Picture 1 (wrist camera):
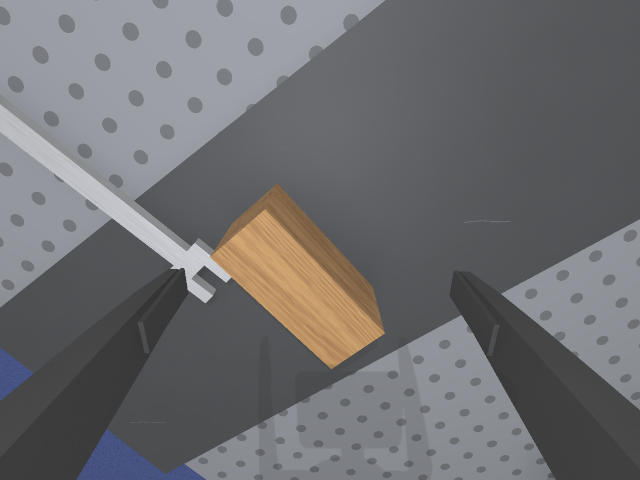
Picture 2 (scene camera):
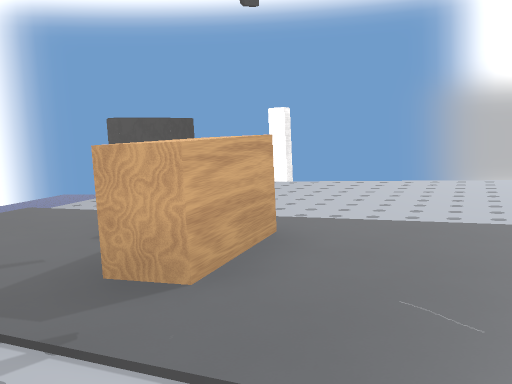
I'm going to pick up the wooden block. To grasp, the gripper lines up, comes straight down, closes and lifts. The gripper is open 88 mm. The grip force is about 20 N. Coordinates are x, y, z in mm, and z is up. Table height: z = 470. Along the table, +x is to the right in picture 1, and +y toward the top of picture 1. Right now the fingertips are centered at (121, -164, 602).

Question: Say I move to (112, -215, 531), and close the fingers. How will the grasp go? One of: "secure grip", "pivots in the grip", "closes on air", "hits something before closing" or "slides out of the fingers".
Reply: closes on air

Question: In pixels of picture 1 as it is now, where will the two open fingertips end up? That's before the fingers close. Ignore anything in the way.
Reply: (227, 298) and (381, 299)

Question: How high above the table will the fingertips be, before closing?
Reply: 61 mm

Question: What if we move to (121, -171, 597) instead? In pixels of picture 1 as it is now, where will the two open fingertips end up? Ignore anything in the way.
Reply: (195, 292) and (442, 294)

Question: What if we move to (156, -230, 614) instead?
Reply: (296, 454) and (532, 456)

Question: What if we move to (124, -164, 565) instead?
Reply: (225, 238) and (431, 240)

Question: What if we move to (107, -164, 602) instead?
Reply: (145, 280) and (409, 282)

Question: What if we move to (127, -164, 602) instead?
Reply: (206, 280) and (470, 282)

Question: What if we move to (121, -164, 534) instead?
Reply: (233, 215) and (406, 216)

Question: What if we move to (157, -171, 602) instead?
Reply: (296, 300) and (554, 302)
